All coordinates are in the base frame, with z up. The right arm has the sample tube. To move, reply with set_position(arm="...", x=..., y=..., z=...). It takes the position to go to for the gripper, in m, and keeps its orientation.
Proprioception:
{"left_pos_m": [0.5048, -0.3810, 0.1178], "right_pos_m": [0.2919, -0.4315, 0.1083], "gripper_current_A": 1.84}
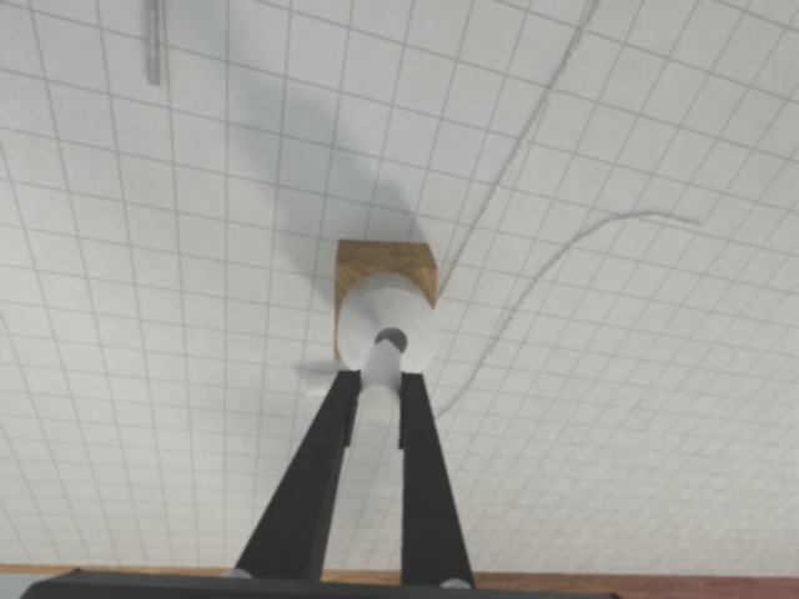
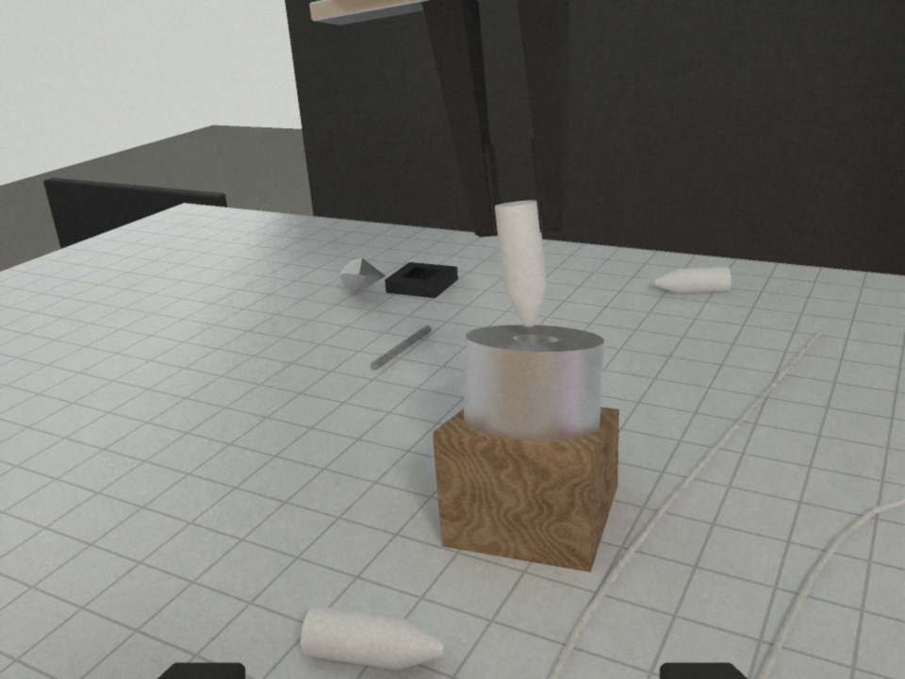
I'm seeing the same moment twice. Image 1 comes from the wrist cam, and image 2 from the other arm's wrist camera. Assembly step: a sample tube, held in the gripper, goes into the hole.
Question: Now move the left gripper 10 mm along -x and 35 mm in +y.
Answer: set_position(arm="left", x=0.4948, y=-0.3460, z=0.1178)
